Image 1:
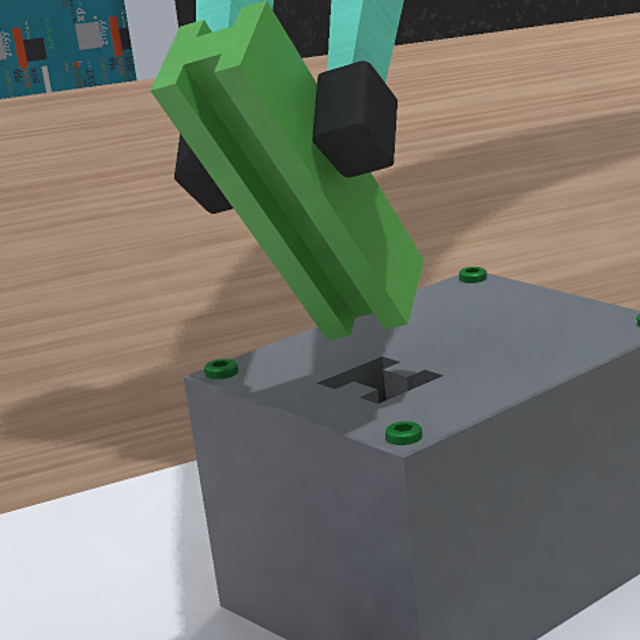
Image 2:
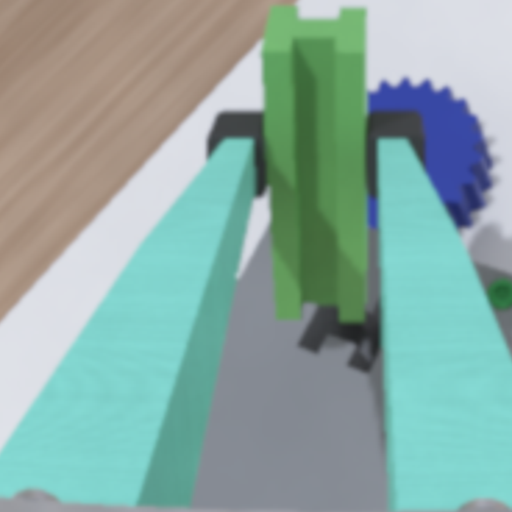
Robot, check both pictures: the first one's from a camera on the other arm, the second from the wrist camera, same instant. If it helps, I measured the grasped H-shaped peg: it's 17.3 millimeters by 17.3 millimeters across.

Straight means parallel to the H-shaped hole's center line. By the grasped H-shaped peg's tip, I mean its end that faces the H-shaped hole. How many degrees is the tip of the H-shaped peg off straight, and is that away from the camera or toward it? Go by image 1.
19.8°, away from the camera
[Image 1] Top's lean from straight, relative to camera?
19.8° toward the camera.
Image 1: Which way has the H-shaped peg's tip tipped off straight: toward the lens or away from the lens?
Away from the lens, by 19.8°.
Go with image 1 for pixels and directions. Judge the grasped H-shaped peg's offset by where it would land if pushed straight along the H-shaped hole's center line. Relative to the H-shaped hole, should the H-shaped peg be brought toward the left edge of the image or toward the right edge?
It should be brought toward the left edge.
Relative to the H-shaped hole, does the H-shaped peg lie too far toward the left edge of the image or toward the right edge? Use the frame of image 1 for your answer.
It lies too far toward the right edge.
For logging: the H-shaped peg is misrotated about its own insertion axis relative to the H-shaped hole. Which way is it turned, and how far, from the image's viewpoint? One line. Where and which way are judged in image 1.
counterclockwise 28.3 degrees
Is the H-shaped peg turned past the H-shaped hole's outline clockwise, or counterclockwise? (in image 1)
counterclockwise
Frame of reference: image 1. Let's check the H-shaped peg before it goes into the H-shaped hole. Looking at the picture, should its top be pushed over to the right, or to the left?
Right
